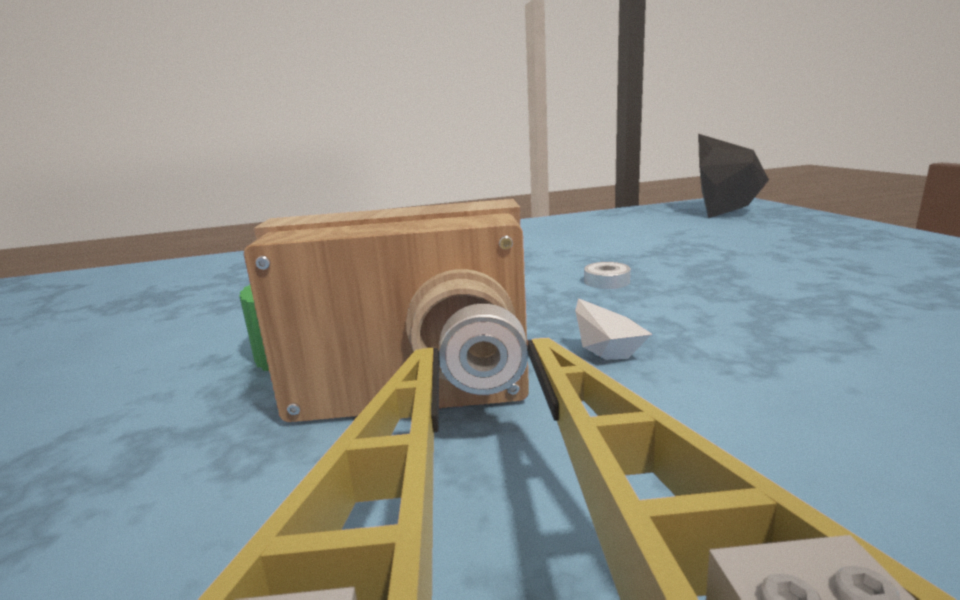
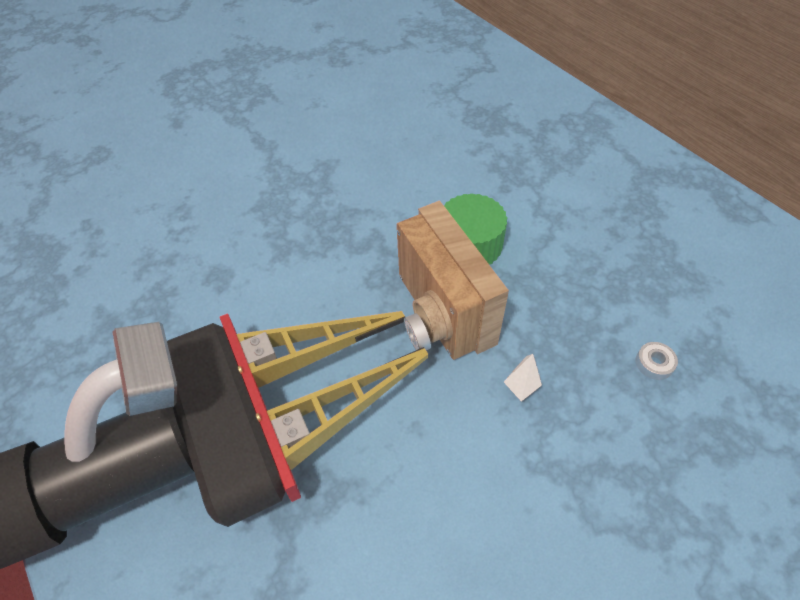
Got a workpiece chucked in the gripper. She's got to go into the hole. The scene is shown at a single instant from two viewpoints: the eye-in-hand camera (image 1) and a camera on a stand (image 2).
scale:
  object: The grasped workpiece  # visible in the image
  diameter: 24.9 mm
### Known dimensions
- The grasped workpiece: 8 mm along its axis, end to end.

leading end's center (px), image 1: (482, 343)
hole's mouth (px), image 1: (462, 336)
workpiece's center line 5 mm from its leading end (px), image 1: (483, 351)
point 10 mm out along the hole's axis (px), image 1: (464, 351)
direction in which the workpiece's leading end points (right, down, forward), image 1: [-0.01, -0.37, 0.93]
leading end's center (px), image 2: (422, 330)
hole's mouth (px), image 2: (423, 321)
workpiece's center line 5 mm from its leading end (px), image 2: (415, 333)
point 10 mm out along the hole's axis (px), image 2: (409, 327)
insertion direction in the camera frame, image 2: [0.89, -0.38, 0.23]
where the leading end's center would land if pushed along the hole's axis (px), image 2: (427, 328)
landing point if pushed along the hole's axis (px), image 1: (481, 338)
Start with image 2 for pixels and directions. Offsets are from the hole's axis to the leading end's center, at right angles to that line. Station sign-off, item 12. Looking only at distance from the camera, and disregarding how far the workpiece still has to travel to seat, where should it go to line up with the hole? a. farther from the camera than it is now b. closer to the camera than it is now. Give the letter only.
a
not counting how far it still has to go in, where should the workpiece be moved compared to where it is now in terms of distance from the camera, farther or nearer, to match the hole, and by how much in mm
farther, 1.8 mm
